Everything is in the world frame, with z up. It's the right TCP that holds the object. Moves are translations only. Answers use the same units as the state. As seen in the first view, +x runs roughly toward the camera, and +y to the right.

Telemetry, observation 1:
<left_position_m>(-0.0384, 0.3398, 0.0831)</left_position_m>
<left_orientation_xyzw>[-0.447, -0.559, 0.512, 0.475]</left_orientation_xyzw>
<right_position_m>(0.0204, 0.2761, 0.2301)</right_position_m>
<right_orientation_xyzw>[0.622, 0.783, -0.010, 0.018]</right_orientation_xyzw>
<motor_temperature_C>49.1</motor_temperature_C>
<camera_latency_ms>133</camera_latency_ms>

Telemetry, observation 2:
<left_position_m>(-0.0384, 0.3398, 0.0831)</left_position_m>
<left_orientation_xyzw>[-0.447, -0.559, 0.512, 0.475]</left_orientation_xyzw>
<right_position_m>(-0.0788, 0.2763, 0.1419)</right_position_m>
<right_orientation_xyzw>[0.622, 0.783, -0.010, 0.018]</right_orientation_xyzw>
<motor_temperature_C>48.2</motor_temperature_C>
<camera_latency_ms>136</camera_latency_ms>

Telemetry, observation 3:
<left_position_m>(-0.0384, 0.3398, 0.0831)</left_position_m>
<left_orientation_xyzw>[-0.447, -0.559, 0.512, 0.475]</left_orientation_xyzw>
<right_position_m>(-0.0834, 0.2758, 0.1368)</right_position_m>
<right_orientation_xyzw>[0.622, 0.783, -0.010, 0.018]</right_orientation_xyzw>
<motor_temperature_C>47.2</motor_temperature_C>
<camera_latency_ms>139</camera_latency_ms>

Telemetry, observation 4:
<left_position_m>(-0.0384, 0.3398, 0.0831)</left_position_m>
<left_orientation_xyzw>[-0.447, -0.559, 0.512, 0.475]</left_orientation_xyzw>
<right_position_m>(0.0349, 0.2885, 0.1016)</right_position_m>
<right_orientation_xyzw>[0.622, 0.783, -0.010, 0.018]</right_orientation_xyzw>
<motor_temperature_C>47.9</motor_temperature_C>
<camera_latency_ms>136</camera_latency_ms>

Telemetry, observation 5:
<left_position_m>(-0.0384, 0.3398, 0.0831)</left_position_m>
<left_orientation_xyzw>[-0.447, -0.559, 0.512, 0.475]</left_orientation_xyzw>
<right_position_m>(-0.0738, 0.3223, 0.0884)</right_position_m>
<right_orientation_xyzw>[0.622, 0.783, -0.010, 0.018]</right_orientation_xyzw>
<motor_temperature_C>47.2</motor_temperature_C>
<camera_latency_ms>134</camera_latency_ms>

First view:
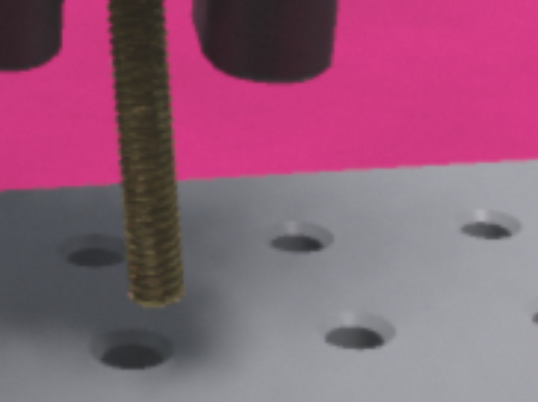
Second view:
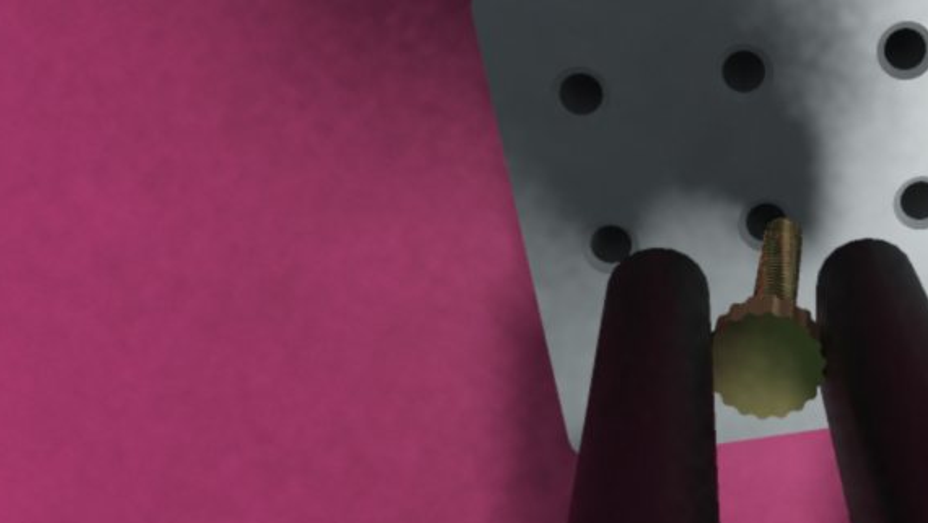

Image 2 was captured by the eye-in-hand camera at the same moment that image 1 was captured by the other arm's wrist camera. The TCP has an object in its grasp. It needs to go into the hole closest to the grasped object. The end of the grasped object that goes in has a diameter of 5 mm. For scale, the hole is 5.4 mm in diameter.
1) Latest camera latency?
134 ms
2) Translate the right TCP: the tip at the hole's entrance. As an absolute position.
(-0.0729, 0.3204, 0.0834)
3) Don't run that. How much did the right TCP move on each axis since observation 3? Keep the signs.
(0.0096, 0.0465, -0.0484)
